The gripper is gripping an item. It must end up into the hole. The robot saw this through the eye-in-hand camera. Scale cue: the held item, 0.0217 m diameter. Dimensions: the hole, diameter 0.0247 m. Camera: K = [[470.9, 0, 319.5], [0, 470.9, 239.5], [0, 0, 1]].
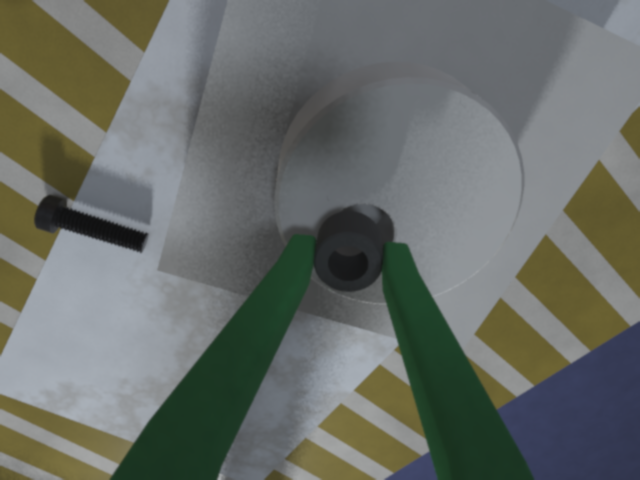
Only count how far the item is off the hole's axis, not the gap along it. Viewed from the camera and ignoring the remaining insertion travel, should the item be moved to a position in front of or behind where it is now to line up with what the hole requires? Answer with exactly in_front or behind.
behind
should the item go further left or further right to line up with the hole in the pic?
further right
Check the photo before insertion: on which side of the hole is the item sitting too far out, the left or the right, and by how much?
The left, 4.5 mm
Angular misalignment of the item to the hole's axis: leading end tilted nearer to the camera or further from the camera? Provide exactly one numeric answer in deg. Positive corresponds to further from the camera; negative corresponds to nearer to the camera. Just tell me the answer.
3
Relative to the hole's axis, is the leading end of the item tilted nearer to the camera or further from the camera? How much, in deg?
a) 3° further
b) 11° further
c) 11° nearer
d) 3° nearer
a
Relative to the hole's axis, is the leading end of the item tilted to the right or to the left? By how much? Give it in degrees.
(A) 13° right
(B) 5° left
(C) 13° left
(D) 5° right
D
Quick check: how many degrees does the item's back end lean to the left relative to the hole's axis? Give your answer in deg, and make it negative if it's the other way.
5
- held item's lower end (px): (349, 239)
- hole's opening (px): (361, 235)
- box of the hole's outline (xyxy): [327, 204, 394, 263]
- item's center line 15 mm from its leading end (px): (348, 262)
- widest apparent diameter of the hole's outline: 68 px
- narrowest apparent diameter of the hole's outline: 58 px
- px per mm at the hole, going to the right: 2.8
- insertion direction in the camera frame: [-0.03, -0.50, 0.86]
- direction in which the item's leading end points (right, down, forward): [0.07, -0.47, 0.88]
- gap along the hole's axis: 9.7 mm
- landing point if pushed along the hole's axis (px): (346, 226)
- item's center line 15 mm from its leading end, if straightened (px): (353, 263)
